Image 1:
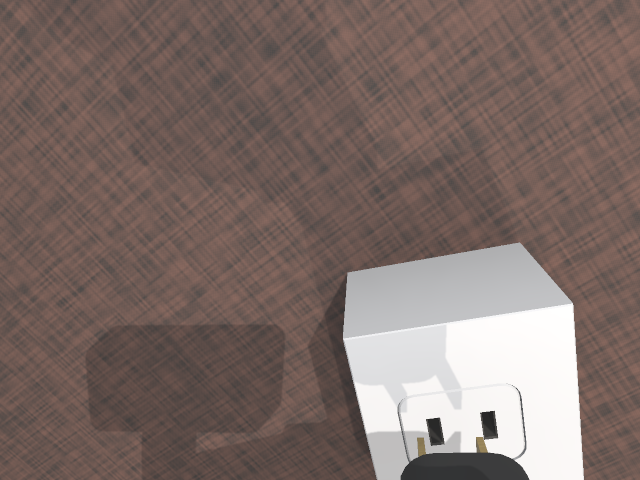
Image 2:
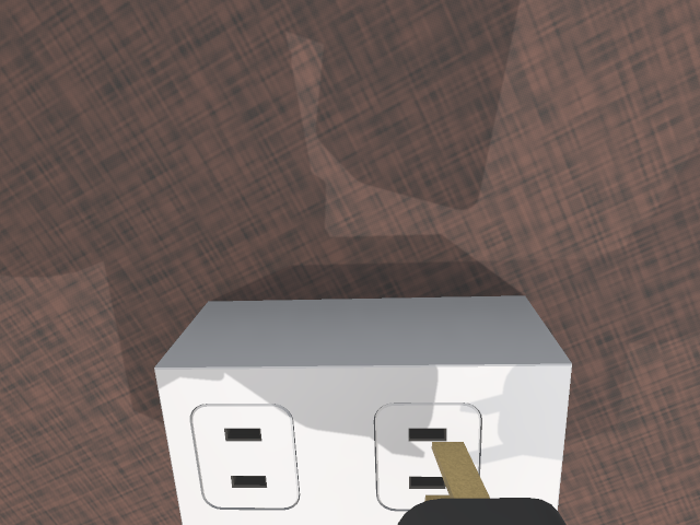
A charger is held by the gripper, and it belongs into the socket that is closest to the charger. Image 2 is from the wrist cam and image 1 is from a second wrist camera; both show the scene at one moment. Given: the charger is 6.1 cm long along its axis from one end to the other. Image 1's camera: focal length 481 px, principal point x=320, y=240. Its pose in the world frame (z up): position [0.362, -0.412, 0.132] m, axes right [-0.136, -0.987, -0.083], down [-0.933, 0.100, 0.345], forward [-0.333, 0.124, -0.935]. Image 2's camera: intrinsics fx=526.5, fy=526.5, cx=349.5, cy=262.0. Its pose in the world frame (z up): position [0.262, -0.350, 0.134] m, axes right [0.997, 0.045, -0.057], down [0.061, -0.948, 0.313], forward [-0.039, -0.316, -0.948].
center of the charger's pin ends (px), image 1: x=450, y=448
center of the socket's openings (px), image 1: x=462, y=428
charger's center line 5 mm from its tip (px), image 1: x=453, y=463
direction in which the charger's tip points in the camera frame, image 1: [0.13, -0.21, 0.97]
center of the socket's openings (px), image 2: x=427, y=459
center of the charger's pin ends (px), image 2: x=443, y=470
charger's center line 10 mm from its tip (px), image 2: x=457, y=507
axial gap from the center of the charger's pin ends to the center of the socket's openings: 8 mm
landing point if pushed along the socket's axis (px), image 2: x=438, y=444
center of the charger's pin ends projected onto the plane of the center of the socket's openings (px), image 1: x=444, y=422
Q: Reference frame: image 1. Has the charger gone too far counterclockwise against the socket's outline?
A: No
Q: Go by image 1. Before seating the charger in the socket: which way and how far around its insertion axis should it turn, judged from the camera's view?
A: counterclockwise 6°
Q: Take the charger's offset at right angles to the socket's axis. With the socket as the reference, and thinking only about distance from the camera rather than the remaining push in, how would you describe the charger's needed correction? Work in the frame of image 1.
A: Further from the camera
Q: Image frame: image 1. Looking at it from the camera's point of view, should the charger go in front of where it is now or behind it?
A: behind
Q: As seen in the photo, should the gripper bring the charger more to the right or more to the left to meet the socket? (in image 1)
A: It should bring it more to the right.
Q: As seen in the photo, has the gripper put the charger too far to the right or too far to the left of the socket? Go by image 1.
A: It has put it too far to the left.
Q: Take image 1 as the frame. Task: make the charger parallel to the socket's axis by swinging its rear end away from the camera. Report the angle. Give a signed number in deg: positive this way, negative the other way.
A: 8
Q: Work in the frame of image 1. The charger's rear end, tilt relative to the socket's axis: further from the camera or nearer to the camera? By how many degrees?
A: nearer, 8 degrees
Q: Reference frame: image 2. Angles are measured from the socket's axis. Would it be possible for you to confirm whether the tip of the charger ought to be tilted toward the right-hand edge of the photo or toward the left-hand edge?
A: It ought to be tilted toward the right-hand edge.
